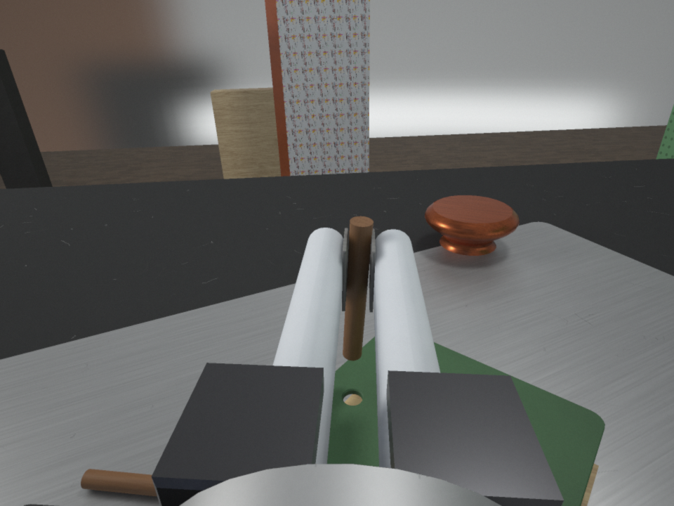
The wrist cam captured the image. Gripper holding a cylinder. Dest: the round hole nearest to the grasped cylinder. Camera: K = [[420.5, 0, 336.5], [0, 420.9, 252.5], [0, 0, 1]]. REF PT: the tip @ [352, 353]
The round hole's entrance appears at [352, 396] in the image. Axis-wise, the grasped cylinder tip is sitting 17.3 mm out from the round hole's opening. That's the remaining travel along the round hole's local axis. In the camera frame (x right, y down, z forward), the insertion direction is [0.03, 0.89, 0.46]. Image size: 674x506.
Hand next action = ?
Tilt the cylinder's top 4° left and 4° to the far side, pivoting on its tip. Shift the cylinder 7 mm to the near side. Then slide it straight in.
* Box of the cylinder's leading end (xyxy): [342, 346, 361, 360]
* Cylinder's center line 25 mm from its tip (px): [355, 307]
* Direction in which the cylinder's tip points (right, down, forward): [-0.03, 0.86, 0.52]
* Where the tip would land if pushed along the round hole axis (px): [352, 384]
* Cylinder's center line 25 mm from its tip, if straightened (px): [351, 304]
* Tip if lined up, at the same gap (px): [352, 365]
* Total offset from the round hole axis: 7 mm
